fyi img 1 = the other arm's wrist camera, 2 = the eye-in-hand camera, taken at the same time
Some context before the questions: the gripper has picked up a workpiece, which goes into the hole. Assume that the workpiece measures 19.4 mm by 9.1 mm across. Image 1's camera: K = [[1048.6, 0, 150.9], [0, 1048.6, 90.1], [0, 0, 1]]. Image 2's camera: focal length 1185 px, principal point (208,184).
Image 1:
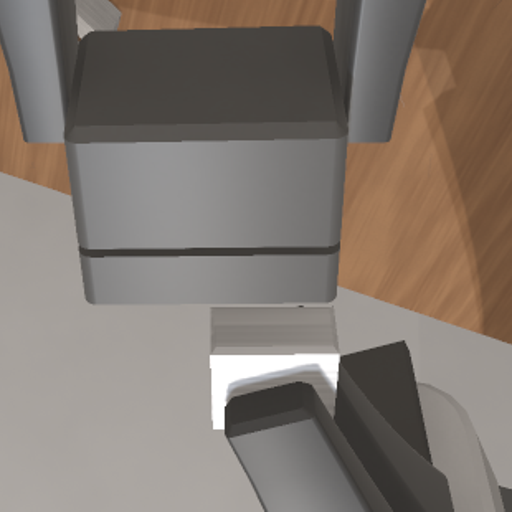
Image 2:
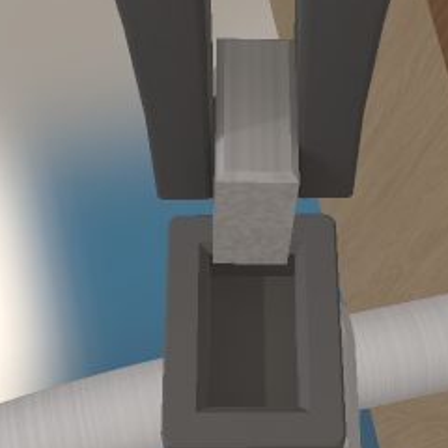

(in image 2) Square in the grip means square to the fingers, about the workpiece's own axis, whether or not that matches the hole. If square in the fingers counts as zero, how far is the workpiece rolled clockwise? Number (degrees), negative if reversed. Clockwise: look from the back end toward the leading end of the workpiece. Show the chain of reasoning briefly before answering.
Across its leading end, its midline runs from (220,198) to (277,199)
Square in the fingers, that would run from (220,198) to (277,199)
So it's rolled about 0°
=> 0
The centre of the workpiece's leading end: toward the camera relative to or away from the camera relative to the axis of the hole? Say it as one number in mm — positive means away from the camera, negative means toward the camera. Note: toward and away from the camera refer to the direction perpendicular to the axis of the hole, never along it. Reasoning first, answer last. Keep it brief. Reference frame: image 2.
Image 2: leading end at (248,198), hole at (252,323)
Image 1: leading end at (273,326), hole at (209,243)
Let g be the gap along the axis, d the offset away from image 2's camera, and s the offset to the right in image 2
s ≈ -0.2 mm
In image 2 it looks 15.7 mm out along the axis: 0.4 g + 0.91 d = 15.7
In image 1 it looks 12.9 mm out along the axis: 0.71 g + 0.02 d - 0.7 s = 12.9
Solving: g = 17.7 mm, d = 9.5 mm
=> 9.5
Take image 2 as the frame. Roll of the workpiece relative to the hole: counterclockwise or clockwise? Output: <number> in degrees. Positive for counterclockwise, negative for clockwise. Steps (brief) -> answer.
Across its leading end, its midline runs from (220,198) to (277,199)
Matched to the hole, that would run from (220,198) to (277,199)
So it's rolled about 0°
=> 0
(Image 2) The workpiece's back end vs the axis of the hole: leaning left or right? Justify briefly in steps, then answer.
Leading end at (248,198)
20 mm back along its center line: (256,110)
If it were straight, that would be at (247,110)
The difference has a component of 9.2 px right
At about 8.9 px/mm, that's 9.2 / 8.9 = 1.0 mm
Its back end leans asin(1.0 / 20) = 3° that way, so its leading end points left
=> Right
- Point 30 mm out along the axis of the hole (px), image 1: (213,377)
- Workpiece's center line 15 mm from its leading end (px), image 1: (271,385)
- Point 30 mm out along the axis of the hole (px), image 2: (250,216)
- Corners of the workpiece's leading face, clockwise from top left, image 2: (220,139), (276,140), (279,261), (219,260)
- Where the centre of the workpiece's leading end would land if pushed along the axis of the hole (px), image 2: (250,261)
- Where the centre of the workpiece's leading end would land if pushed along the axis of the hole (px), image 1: (275,243)
